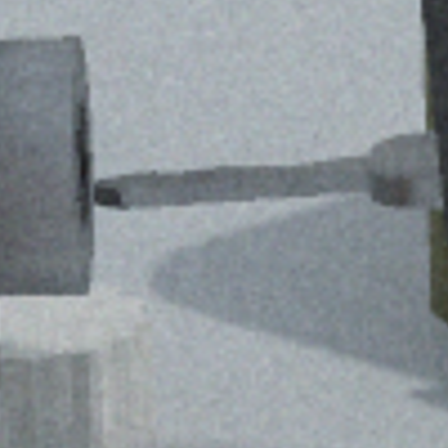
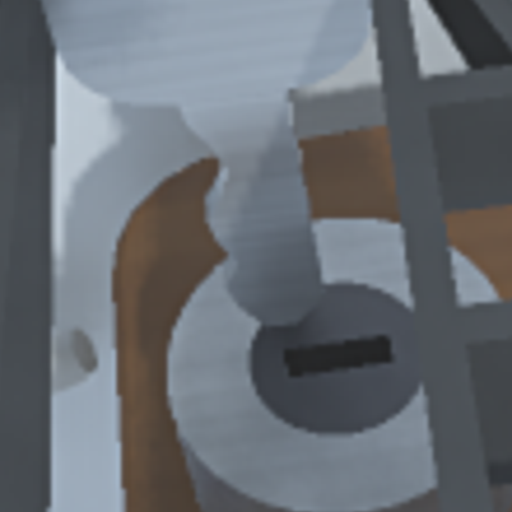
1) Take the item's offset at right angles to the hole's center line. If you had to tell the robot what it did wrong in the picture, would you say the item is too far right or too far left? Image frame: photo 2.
I'd say it's too far left.

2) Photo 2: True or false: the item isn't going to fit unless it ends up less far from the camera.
True

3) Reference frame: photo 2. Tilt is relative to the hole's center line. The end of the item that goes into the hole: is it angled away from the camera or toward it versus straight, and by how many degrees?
Away from the camera, 2°

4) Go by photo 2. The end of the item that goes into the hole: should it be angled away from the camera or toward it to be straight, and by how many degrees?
Toward the camera, 2°
